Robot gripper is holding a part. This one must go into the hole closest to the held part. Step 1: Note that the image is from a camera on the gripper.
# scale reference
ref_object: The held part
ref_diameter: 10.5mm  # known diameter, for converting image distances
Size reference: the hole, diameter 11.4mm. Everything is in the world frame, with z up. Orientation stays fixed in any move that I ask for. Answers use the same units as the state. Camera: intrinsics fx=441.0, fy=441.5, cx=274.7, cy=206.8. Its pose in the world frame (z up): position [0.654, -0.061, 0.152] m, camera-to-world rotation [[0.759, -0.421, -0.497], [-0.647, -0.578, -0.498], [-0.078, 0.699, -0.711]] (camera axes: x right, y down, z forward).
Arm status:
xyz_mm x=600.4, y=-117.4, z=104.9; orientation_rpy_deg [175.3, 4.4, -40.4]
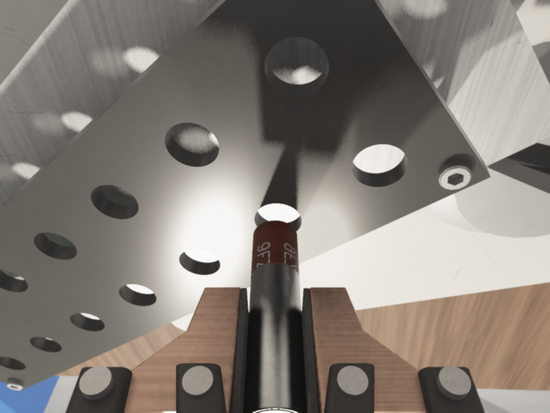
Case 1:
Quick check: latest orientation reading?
[175.3, 4.4, -40.4]

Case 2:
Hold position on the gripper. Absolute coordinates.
x=600.4, y=-117.4, z=104.9

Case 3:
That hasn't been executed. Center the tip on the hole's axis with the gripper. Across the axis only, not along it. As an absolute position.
x=601.7, y=-116.5, z=104.9
